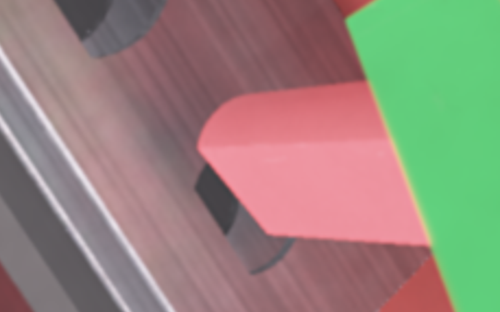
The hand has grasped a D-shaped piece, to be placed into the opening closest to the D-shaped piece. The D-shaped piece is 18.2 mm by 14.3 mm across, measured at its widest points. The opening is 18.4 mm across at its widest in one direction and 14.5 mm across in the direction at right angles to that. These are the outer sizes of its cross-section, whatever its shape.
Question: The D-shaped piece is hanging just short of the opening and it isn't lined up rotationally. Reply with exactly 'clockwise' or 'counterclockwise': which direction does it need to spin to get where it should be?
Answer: clockwise
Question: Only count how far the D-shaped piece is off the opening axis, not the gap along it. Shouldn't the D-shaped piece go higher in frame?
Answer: No
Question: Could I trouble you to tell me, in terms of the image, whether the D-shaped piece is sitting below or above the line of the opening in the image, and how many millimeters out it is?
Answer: Above, 6.0 mm
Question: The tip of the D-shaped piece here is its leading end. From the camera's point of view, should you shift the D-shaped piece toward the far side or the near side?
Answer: The far side
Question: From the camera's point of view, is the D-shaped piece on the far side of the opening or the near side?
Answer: The near side
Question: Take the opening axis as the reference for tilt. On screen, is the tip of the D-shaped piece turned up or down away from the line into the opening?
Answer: down
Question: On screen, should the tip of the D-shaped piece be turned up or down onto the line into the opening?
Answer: up
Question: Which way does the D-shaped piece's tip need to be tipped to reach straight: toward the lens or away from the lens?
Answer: Toward the lens, by 4.8°.
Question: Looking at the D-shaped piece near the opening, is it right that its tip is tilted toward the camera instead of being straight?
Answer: No
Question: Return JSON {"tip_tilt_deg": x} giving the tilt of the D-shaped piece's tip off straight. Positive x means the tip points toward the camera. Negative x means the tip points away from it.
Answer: {"tip_tilt_deg": -4.8}
